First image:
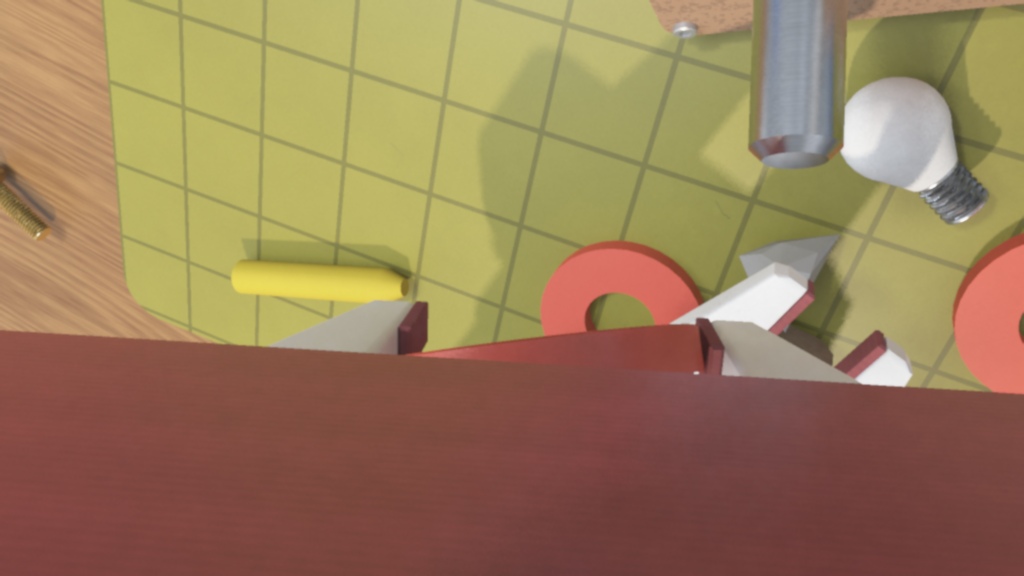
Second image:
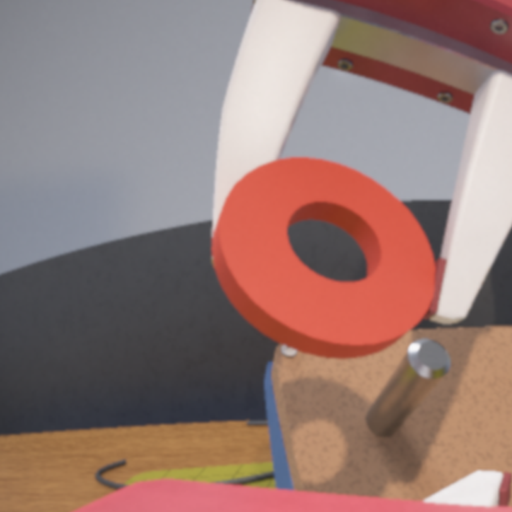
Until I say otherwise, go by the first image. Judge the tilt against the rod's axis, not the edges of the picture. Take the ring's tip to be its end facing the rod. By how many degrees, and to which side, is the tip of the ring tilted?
10° to the left
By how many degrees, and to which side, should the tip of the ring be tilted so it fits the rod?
10° to the right
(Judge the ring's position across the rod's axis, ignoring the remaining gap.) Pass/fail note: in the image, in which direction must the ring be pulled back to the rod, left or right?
Right
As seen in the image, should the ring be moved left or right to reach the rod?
Right
